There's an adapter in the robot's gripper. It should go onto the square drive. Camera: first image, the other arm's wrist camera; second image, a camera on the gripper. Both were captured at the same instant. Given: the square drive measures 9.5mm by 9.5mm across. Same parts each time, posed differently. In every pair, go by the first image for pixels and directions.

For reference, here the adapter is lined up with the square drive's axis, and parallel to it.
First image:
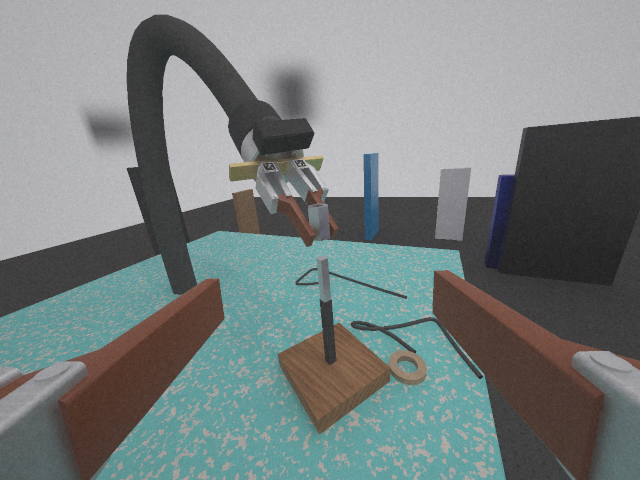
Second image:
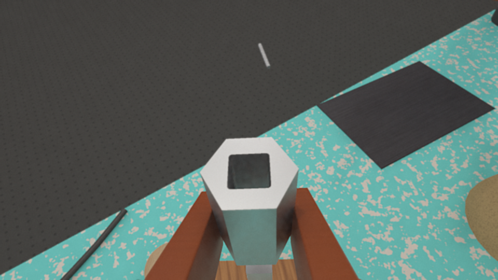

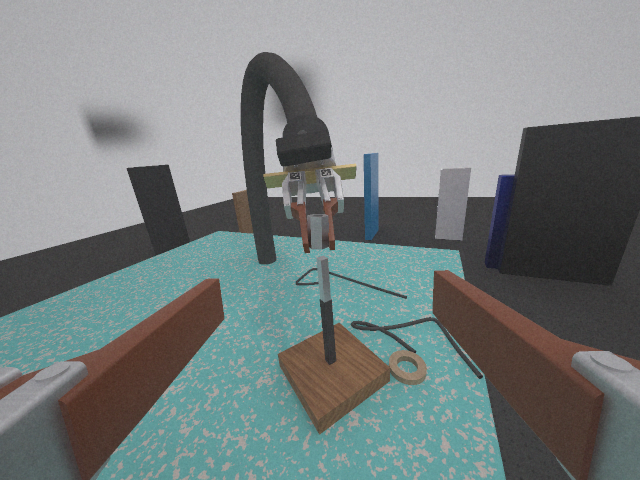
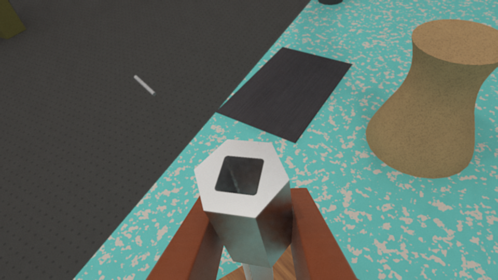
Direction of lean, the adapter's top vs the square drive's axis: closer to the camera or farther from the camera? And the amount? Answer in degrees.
4.2 degrees farther
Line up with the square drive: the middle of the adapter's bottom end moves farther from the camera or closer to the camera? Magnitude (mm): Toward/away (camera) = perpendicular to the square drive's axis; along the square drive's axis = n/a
3 mm closer
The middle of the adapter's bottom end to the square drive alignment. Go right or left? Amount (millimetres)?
3 mm right
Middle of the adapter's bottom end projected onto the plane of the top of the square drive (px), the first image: (319, 257)

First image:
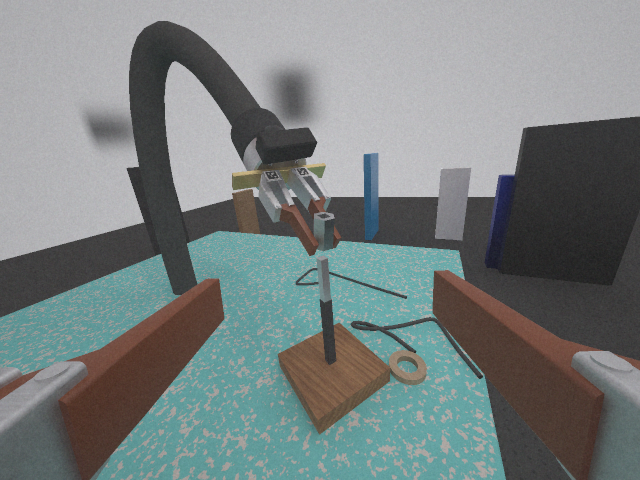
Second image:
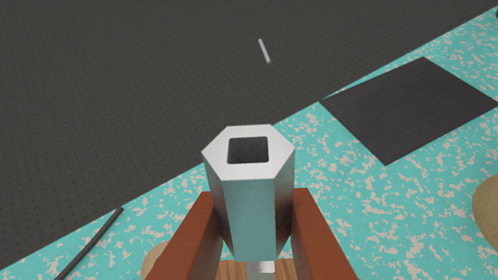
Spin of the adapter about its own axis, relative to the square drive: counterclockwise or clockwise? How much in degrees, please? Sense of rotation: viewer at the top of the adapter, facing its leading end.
0.0 degrees
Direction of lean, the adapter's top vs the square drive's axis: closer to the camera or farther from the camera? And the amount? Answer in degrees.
8.6 degrees closer
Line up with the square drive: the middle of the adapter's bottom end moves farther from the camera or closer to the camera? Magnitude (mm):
2 mm farther
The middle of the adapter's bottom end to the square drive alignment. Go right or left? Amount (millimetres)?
2 mm left
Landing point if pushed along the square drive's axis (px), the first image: (324, 258)

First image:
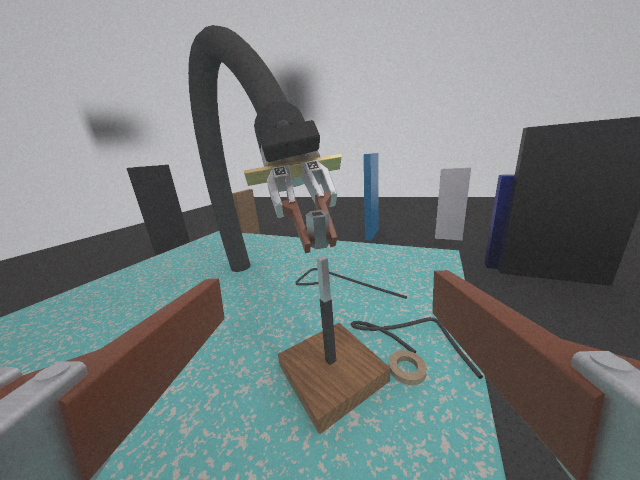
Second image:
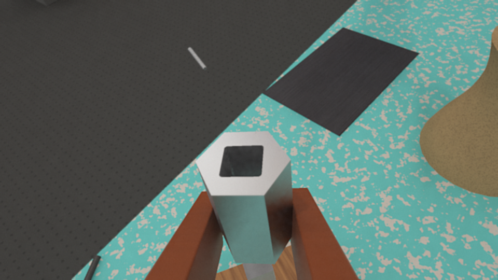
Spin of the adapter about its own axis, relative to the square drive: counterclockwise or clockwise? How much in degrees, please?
22.0 degrees clockwise
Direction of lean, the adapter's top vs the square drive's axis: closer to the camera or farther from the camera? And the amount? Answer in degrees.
6.5 degrees closer
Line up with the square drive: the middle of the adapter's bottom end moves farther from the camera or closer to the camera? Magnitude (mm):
4 mm farther
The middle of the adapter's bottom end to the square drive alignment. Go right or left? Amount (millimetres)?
2 mm right
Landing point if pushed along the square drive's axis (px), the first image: (320, 259)

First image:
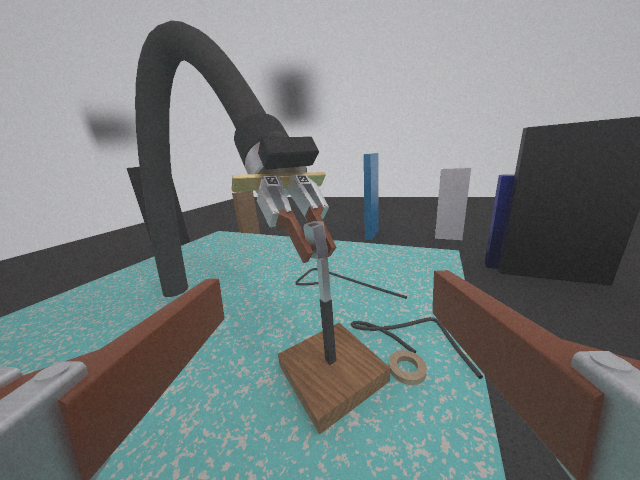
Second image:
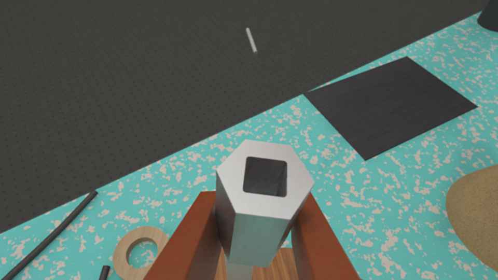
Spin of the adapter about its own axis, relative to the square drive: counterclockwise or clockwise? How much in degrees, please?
5.3 degrees clockwise
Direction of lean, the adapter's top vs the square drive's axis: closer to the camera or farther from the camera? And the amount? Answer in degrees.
1.4 degrees closer
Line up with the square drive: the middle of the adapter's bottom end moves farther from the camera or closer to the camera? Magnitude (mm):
2 mm farther
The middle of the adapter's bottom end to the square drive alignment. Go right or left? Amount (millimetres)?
3 mm right
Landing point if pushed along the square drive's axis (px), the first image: (319, 259)

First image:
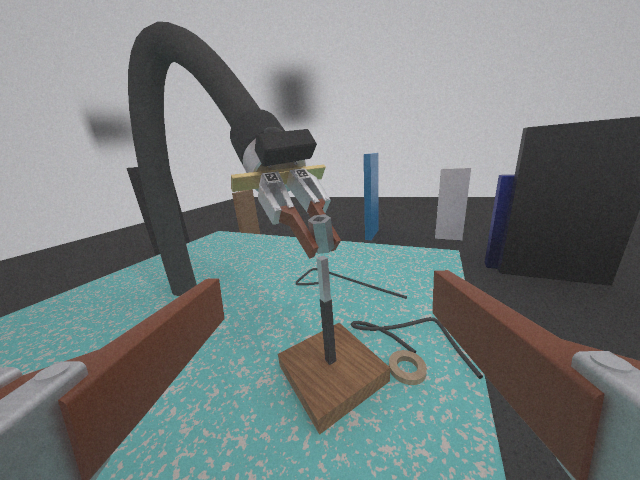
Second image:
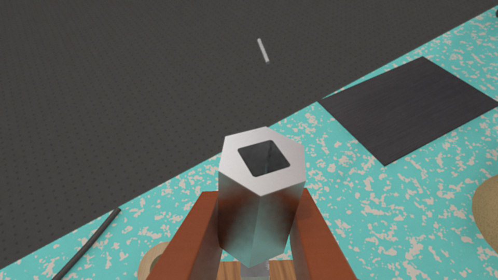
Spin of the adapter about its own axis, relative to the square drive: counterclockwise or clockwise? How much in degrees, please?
24.9 degrees counterclockwise
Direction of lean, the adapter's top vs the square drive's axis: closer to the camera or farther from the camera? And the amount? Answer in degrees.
9.5 degrees closer
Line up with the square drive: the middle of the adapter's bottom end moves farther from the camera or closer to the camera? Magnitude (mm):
4 mm farther
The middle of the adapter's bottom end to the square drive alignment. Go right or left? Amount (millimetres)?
2 mm left
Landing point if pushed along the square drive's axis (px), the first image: (324, 259)
